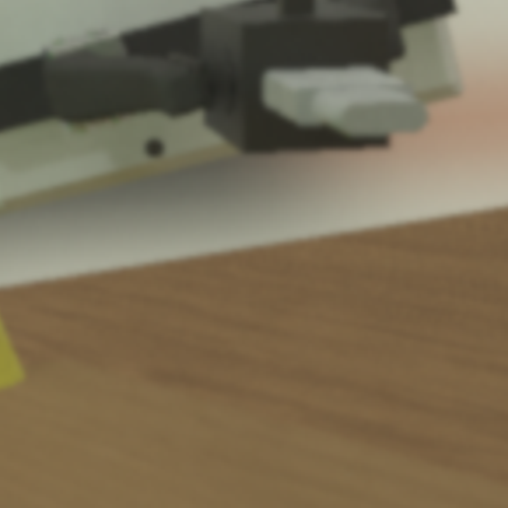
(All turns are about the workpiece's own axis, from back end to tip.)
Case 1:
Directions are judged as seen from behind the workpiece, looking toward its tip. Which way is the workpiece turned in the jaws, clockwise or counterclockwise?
counterclockwise
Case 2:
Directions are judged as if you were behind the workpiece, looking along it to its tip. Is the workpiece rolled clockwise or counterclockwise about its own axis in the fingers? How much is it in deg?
12° counterclockwise
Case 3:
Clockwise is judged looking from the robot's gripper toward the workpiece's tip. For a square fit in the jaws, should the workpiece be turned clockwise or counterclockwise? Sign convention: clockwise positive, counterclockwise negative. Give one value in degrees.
12
